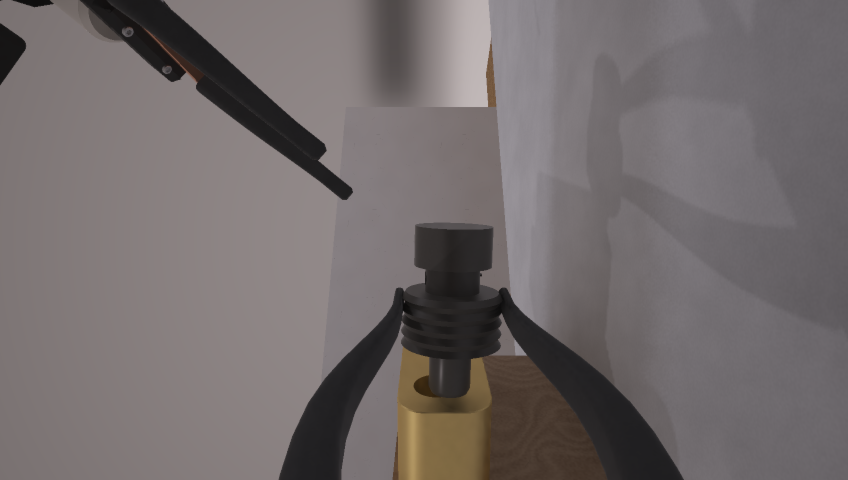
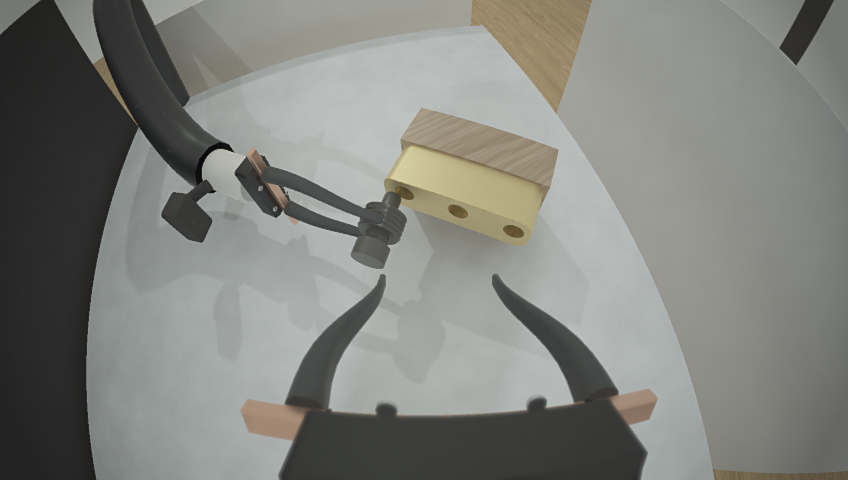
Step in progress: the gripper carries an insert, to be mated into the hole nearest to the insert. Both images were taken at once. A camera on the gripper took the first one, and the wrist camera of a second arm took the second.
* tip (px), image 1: (449, 390)
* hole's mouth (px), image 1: (436, 385)
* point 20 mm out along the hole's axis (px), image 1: (436, 337)
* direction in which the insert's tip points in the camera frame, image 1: [-0.02, 0.99, 0.11]
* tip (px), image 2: (393, 196)
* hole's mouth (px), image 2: (404, 193)
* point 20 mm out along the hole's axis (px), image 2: (393, 212)
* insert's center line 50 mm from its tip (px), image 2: (372, 248)
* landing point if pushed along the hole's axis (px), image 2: (395, 193)
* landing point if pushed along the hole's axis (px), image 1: (449, 397)

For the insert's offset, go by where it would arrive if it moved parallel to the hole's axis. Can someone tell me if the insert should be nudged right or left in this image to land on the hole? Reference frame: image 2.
It should be nudged right.

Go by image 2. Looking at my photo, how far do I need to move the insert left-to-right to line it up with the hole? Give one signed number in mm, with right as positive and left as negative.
+6.6 mm

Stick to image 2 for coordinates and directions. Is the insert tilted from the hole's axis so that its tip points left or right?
left

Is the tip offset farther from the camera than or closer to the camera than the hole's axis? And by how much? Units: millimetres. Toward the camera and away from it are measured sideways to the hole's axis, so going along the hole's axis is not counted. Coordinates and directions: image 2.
farther, 7.6 mm

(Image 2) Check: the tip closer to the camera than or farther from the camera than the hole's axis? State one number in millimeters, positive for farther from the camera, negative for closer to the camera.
+7.6

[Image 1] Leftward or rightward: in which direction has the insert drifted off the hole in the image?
Rightward

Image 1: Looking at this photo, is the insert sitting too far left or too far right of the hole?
It's sitting too far right.
